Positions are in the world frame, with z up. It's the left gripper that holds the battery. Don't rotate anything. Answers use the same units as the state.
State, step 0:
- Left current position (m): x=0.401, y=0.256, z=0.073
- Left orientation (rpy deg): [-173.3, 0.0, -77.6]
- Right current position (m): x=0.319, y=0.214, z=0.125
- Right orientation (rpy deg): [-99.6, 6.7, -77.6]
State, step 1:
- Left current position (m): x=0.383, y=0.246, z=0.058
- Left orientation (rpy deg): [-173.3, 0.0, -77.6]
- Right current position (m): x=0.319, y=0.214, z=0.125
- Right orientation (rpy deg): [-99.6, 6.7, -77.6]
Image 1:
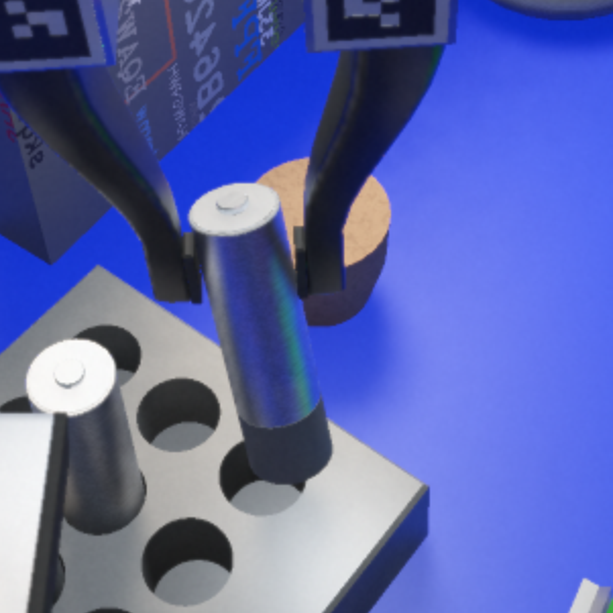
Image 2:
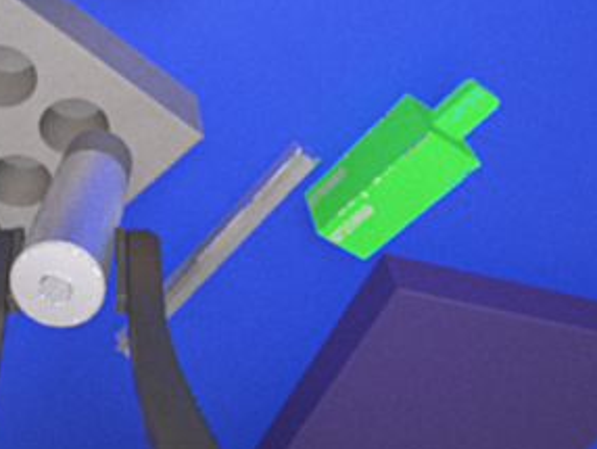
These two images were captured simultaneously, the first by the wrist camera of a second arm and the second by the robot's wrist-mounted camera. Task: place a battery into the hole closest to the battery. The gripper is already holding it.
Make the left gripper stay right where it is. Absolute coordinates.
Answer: x=0.383, y=0.246, z=0.058
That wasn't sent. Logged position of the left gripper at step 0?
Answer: x=0.401, y=0.256, z=0.073
